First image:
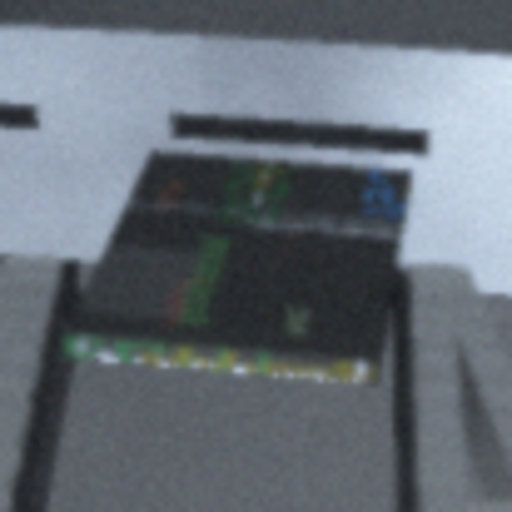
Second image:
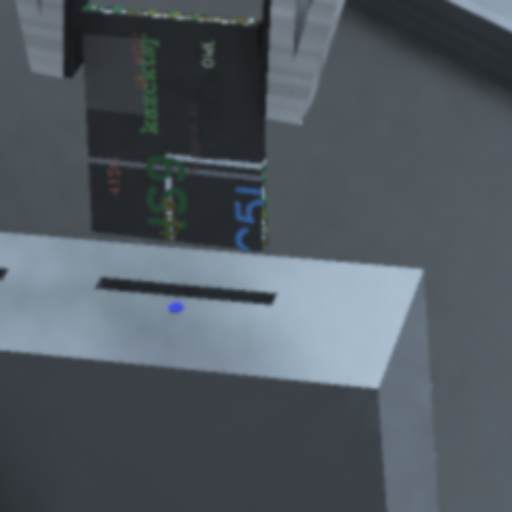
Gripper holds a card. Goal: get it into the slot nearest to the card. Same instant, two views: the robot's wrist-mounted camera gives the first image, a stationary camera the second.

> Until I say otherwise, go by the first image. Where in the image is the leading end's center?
(280, 168)
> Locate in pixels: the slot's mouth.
(298, 133)
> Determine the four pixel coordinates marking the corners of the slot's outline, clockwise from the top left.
(169, 112), (429, 130), (429, 156), (171, 138)
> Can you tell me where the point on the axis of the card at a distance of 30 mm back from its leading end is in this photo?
(224, 346)
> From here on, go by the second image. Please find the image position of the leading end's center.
(179, 239)
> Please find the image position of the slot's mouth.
(185, 290)
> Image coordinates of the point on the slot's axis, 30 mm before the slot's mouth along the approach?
(164, 95)
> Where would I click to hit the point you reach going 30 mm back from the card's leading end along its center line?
(171, 28)
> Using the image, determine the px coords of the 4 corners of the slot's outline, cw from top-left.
(100, 276), (277, 293), (272, 305), (93, 288)
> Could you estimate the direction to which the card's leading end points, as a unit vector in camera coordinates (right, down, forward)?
[0.04, 0.95, 0.32]
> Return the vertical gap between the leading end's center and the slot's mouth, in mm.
8 mm
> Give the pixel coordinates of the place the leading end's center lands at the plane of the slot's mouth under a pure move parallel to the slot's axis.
(184, 286)
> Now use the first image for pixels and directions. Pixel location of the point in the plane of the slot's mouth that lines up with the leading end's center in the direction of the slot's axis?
(293, 124)
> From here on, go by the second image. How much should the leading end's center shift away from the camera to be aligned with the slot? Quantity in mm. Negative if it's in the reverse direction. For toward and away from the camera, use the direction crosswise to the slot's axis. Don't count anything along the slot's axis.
-1
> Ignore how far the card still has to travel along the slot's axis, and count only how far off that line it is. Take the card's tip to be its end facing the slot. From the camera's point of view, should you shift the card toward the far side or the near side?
The near side
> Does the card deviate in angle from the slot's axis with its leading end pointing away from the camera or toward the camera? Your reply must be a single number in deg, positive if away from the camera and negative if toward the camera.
-6
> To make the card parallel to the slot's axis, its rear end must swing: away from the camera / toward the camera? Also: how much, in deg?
toward, 6°
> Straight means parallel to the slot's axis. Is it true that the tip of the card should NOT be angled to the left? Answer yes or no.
yes
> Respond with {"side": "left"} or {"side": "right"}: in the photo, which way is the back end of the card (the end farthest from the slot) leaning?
{"side": "right"}
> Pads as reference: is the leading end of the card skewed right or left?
right
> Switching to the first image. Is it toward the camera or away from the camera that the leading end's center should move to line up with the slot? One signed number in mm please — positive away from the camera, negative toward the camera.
1
